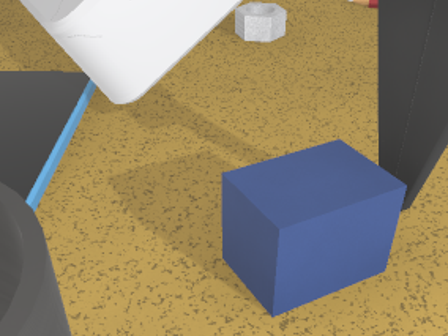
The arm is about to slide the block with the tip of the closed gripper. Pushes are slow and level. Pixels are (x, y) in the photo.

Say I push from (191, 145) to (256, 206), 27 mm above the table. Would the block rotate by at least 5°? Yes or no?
Yes
